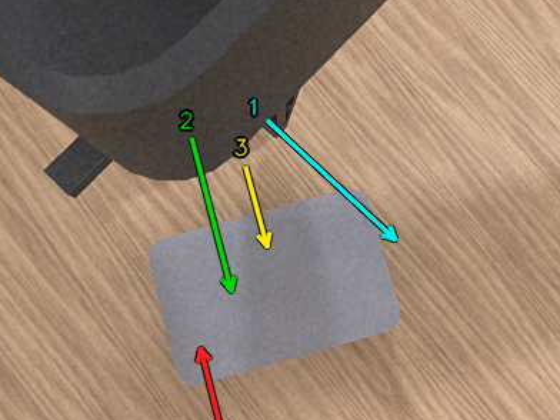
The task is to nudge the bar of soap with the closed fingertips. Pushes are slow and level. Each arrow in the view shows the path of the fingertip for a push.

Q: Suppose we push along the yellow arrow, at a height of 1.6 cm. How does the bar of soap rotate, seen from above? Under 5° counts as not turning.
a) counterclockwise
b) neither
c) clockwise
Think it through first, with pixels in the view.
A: The push goes from (245, 167) to (267, 246).
In the view, it goes mostly down.
The center of mass is at (274, 284).
The push's line passes through the center of mass.
Pushing down, through the center of mass, slides it with almost no turn.
Answer: b
